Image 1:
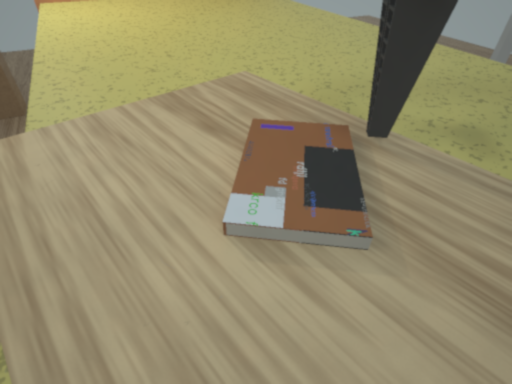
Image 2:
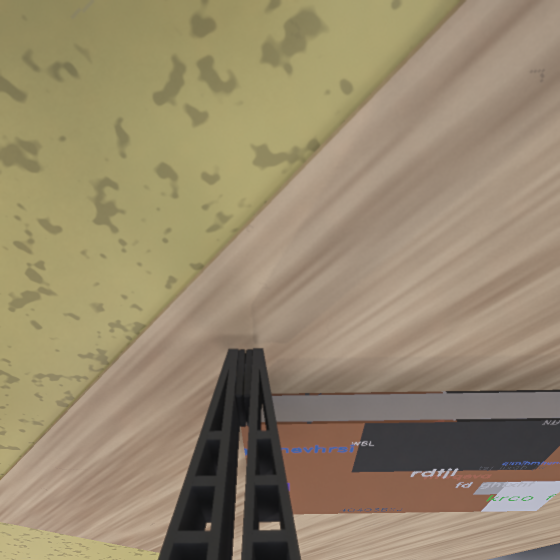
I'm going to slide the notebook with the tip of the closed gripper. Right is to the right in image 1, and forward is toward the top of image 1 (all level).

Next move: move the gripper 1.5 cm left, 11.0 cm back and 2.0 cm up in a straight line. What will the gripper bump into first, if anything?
Nothing
